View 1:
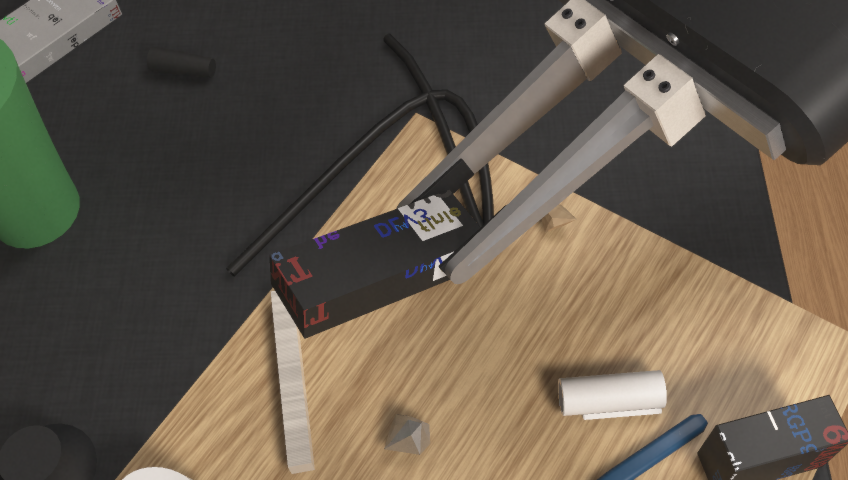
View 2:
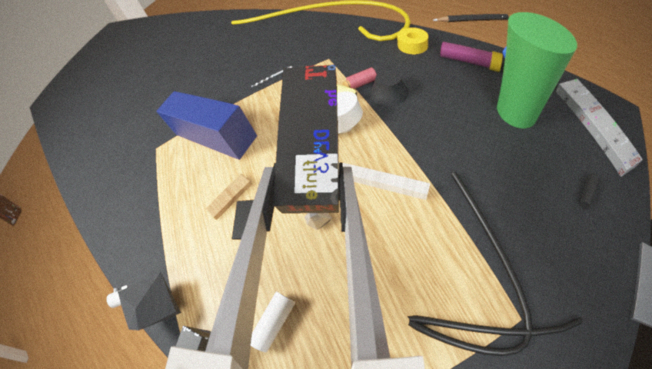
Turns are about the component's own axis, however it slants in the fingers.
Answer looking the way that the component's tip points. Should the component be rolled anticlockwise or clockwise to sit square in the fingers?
Clockwise
